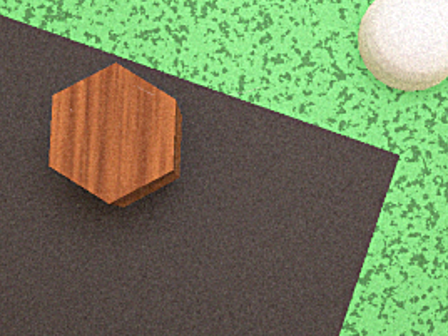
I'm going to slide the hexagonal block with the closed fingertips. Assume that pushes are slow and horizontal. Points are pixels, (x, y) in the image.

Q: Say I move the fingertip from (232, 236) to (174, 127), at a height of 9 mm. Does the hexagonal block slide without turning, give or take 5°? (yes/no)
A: no
